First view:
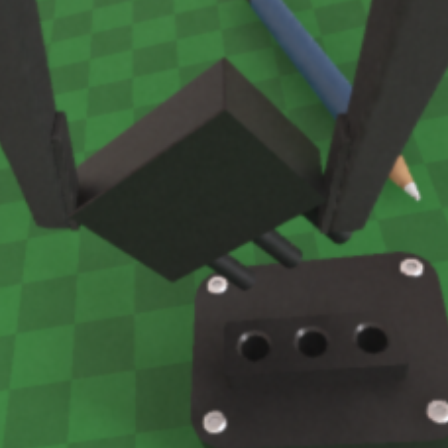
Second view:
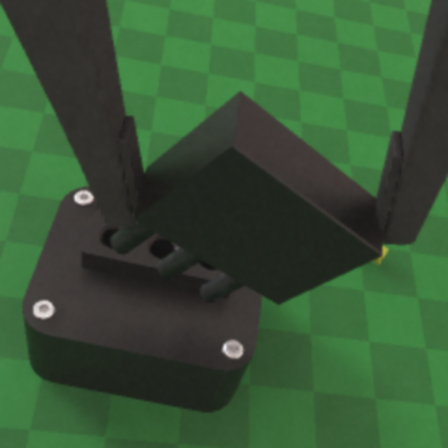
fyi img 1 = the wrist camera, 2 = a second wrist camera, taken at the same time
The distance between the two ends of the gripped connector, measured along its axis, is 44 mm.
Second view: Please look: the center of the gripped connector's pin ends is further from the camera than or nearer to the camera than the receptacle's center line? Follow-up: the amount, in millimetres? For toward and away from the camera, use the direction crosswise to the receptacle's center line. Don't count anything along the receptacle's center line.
13.9 mm nearer
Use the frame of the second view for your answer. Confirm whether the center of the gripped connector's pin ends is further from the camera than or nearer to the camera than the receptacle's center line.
nearer
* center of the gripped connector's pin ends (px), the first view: (293, 258)
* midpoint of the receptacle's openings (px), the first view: (312, 341)
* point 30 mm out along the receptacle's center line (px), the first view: (299, 256)
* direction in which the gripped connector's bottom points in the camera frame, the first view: [0.68, 0.46, 0.56]
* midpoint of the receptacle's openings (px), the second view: (163, 247)
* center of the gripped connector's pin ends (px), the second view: (166, 269)
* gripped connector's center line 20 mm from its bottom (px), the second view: (226, 232)
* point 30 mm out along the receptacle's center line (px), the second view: (178, 162)
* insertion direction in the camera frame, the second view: [-0.21, 0.56, 0.80]
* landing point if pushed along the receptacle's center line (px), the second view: (161, 296)
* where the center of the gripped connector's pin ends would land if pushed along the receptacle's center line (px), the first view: (297, 287)
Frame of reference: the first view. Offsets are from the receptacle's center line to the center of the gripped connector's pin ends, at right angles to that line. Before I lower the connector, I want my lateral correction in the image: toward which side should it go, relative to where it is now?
The right.
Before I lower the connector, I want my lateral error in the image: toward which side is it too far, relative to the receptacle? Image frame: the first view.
The left.
